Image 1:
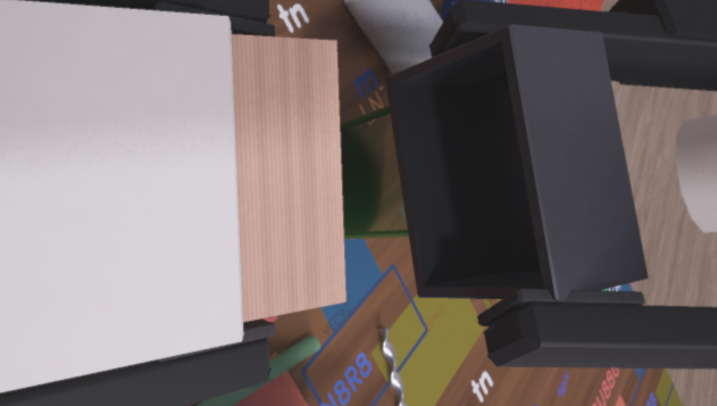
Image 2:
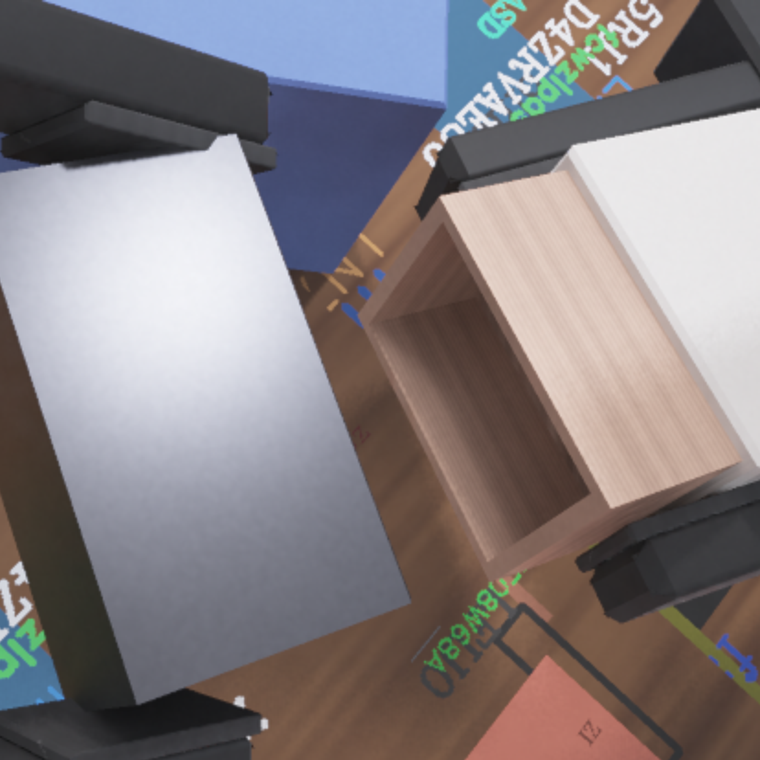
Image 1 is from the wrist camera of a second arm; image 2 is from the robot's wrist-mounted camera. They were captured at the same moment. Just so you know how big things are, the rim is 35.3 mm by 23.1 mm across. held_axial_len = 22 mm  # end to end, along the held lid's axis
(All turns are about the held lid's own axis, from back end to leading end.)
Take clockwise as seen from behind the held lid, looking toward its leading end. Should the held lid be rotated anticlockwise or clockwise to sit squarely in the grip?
clockwise
